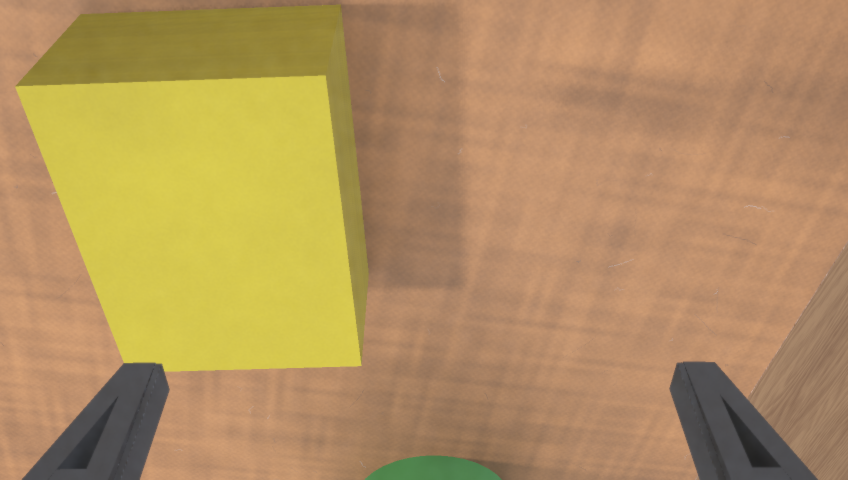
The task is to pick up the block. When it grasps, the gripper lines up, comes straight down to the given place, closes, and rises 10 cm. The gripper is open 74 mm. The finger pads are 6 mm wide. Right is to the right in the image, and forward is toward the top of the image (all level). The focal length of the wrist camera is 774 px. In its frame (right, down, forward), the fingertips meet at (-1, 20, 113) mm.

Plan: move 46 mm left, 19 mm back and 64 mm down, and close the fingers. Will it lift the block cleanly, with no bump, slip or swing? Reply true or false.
true

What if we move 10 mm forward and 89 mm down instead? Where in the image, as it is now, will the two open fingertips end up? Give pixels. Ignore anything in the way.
(257, 51) and (580, 51)

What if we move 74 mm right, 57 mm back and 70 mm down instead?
(563, 321) and (843, 321)

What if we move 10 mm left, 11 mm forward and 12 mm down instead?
(106, 266) and (602, 265)

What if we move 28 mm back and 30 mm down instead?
(233, 360) and (606, 360)

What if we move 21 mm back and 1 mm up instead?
(193, 469) and (651, 468)

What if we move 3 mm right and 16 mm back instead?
(206, 444) and (672, 443)
